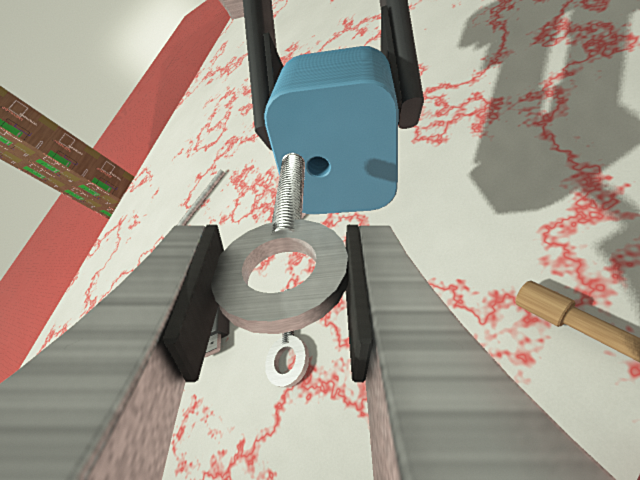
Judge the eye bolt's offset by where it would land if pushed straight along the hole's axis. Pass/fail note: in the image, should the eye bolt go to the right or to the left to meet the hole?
To the right
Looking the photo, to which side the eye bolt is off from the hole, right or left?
Left
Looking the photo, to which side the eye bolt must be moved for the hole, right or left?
Right
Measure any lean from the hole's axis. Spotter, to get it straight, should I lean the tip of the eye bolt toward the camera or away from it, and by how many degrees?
Toward the camera, 4°
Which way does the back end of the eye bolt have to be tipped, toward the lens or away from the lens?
Away from the lens
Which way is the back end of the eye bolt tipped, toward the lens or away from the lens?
Toward the lens
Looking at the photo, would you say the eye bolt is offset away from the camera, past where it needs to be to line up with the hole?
No
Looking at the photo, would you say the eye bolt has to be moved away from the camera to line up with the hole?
Yes
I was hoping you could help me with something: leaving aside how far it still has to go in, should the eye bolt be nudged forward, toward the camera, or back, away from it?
back
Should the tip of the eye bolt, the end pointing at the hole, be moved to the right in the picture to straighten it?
Yes
